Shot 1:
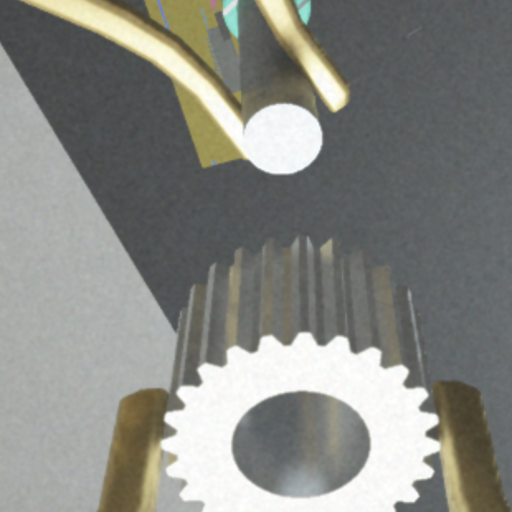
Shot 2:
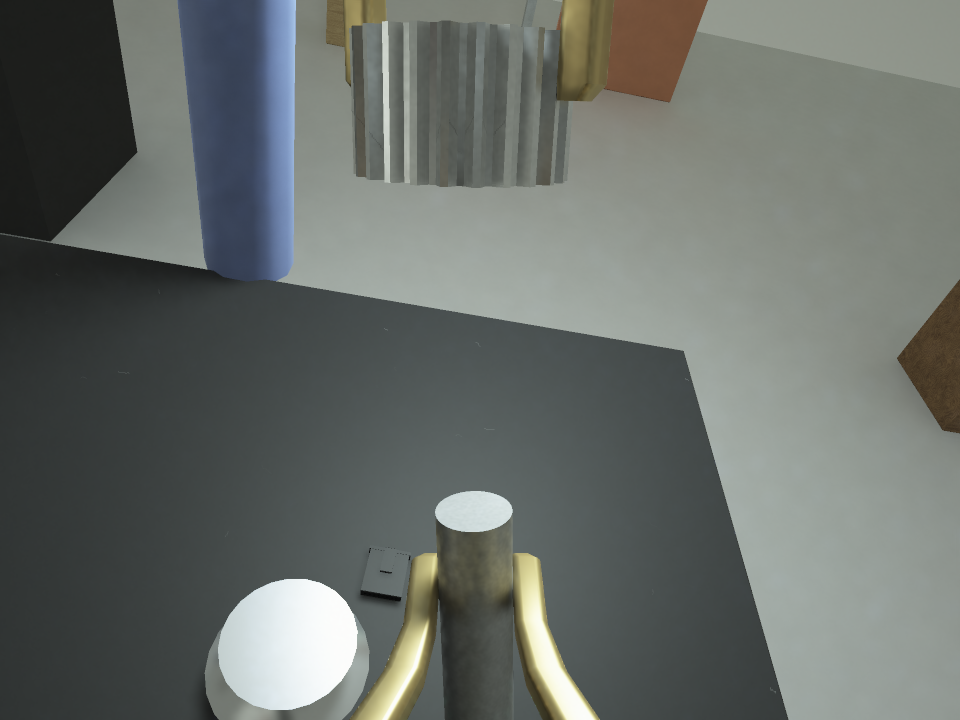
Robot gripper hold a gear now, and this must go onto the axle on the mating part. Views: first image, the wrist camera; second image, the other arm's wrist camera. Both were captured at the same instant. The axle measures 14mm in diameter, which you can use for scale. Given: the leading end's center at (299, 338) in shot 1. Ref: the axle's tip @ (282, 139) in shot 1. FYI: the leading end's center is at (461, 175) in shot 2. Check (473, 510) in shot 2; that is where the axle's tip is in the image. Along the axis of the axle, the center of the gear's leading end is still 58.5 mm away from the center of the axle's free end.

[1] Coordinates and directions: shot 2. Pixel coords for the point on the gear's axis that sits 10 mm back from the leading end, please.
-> (462, 103)

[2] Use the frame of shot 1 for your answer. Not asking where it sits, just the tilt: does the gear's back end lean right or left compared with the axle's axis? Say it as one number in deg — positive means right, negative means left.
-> -4

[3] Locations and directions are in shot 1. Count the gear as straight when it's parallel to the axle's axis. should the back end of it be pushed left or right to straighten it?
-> right

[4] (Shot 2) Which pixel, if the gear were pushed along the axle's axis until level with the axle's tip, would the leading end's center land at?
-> (470, 518)

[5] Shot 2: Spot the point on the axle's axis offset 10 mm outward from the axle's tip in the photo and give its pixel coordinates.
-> (472, 460)

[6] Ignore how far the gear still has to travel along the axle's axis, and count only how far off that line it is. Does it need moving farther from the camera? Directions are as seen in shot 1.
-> Yes.

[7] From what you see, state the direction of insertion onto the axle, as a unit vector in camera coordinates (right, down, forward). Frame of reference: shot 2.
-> [0.02, 0.95, 0.32]

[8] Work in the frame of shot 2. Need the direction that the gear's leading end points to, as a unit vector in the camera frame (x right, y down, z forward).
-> [-0.03, 0.94, 0.35]

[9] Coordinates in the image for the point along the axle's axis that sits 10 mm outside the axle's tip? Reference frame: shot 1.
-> (286, 167)

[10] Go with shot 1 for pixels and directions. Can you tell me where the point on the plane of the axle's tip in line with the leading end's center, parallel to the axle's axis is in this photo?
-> (276, 126)

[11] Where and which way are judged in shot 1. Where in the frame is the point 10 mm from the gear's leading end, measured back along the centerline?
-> (300, 391)
